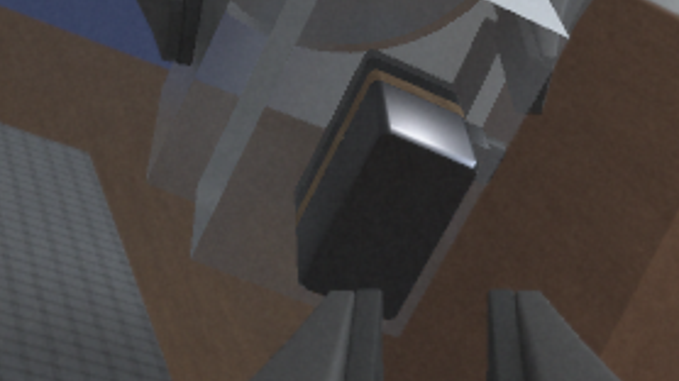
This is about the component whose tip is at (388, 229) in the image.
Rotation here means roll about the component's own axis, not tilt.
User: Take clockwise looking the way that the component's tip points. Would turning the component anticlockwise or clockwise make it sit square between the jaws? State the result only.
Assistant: clockwise

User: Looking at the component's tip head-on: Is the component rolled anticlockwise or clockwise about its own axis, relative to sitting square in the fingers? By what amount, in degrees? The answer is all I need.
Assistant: 16 degrees clockwise

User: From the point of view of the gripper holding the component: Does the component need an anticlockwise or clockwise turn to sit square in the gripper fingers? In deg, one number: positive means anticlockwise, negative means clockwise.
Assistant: -16
